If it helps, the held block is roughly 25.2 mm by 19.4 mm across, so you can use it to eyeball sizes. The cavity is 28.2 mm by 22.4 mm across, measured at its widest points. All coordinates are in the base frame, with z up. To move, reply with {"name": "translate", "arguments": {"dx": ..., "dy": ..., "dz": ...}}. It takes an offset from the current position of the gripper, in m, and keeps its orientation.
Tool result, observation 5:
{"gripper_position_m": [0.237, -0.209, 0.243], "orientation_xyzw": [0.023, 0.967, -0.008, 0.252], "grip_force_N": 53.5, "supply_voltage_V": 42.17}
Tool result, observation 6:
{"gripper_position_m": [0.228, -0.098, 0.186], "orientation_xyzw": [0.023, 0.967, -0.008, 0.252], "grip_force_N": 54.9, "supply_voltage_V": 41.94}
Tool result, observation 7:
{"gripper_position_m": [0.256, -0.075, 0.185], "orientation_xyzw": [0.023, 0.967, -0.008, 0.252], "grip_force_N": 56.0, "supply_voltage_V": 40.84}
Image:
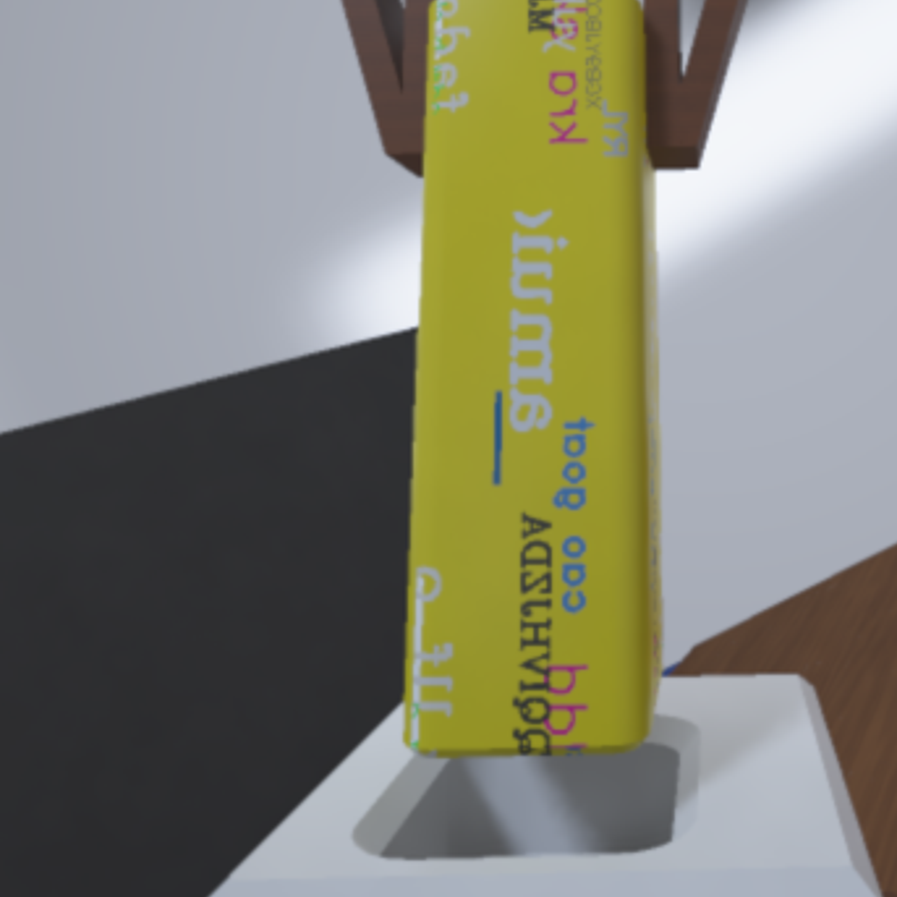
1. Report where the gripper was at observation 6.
[0.228, -0.098, 0.186]

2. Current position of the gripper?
[0.256, -0.075, 0.185]
